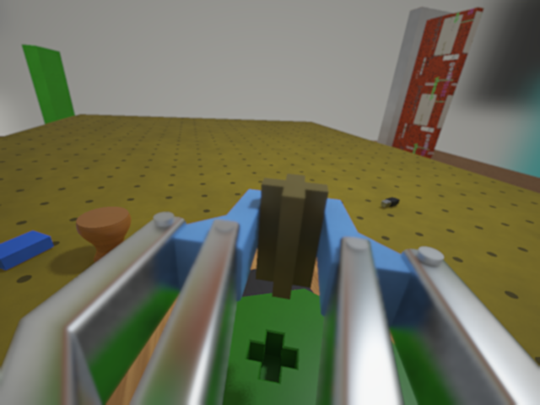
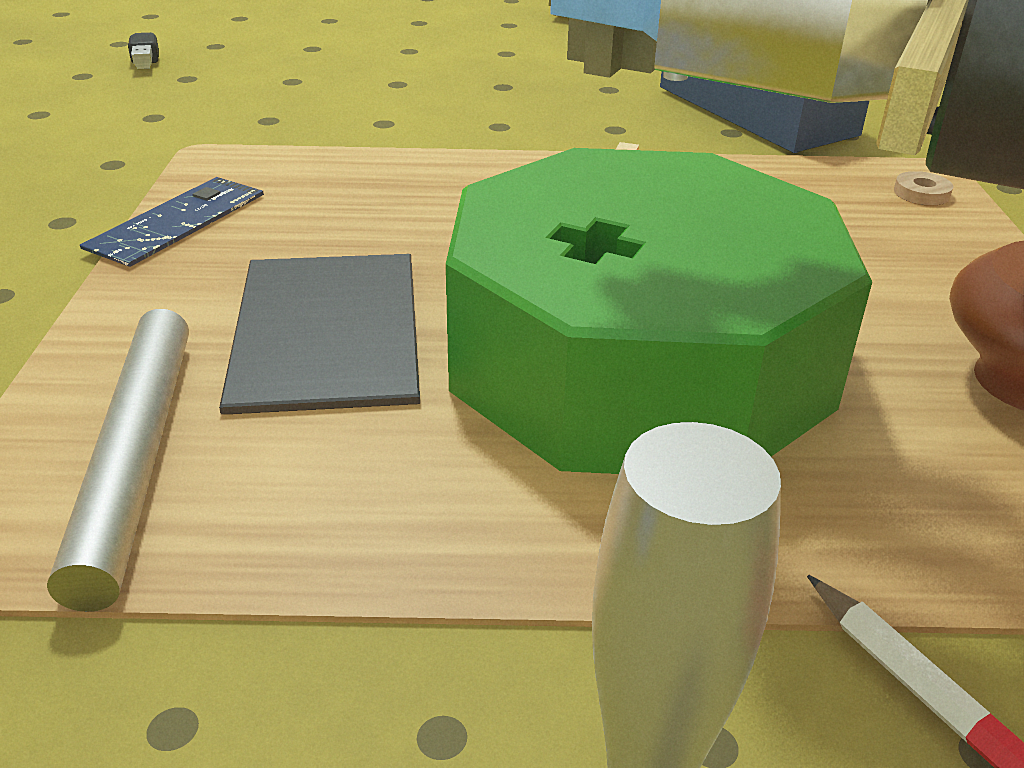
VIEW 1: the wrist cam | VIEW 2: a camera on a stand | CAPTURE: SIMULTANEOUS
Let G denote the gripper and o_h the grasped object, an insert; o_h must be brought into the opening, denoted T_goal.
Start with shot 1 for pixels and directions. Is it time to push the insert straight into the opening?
Yes. It's lined up and straight, so guide it straight in.
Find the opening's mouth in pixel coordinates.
(272, 353)
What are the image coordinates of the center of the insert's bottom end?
(283, 277)
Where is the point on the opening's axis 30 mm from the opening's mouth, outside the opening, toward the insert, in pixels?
(278, 303)
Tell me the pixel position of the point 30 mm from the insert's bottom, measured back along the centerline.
(292, 202)
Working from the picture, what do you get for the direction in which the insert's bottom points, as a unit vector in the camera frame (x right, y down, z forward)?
[-0.06, 0.91, 0.42]
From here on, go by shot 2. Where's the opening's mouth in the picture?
(595, 239)
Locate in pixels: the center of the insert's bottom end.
(613, 62)
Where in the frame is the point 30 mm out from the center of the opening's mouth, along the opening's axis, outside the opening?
(604, 122)
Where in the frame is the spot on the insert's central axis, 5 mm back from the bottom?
(614, 39)
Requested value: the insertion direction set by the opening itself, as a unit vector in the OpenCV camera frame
[-0.02, 0.81, 0.59]
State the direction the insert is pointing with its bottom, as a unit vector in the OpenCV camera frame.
[-0.02, 0.81, 0.59]
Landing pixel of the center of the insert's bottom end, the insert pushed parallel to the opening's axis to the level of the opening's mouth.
(599, 239)
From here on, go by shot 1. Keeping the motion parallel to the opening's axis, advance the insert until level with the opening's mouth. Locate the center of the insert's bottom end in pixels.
(273, 355)
